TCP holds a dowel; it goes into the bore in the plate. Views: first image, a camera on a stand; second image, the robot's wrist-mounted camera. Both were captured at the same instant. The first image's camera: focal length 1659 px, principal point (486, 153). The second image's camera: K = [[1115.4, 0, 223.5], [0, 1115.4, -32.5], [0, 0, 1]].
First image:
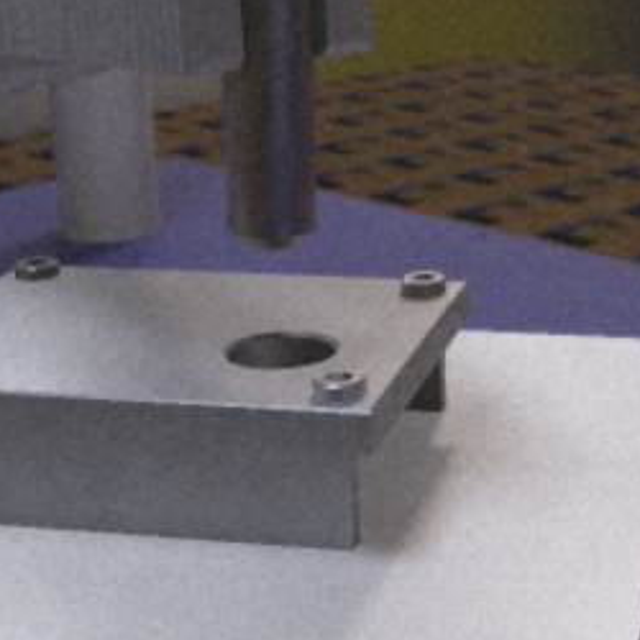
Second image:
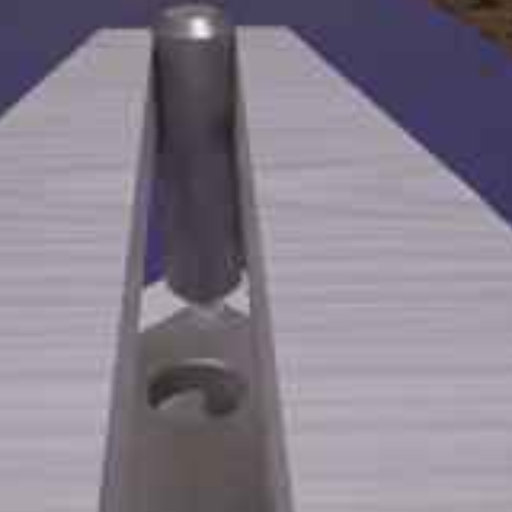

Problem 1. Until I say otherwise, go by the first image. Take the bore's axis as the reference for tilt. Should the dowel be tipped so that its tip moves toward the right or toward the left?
Its tip should move toward the right.

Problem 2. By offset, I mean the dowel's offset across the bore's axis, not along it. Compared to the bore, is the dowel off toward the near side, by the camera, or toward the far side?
Toward the near side, 2 mm.
